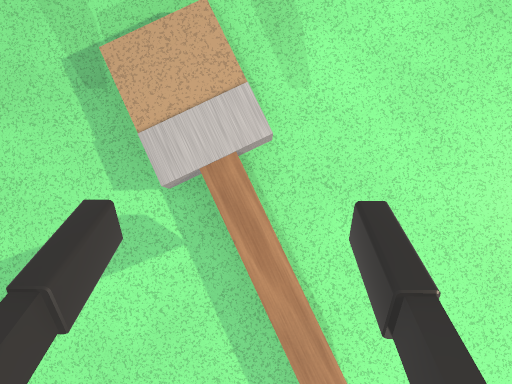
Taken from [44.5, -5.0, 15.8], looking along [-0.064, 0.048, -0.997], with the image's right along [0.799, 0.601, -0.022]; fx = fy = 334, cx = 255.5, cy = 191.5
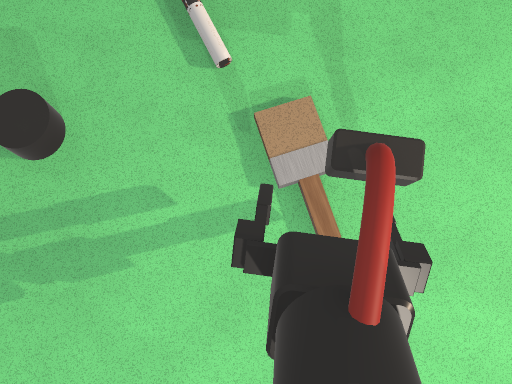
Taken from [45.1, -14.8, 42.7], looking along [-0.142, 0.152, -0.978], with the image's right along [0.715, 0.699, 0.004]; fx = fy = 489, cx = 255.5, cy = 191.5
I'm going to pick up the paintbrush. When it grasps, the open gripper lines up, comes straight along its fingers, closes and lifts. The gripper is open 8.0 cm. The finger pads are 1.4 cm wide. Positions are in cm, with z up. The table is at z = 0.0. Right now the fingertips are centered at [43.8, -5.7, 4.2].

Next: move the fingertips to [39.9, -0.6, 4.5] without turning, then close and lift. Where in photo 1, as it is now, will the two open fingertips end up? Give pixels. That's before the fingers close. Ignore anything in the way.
[119, 37] and [346, 35]

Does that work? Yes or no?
No
